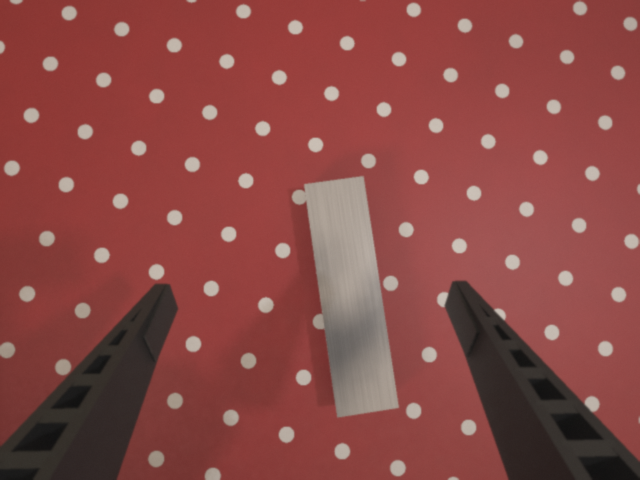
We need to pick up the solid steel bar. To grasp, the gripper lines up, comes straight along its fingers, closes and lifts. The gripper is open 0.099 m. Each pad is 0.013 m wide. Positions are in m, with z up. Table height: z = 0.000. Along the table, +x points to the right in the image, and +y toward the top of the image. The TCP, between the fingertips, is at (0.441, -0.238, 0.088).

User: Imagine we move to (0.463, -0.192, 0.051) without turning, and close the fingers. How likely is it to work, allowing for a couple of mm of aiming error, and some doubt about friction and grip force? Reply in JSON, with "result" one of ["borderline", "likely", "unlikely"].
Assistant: {"result": "unlikely"}

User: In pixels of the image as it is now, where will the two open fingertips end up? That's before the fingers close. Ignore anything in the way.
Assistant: (255, 189) and (461, 189)
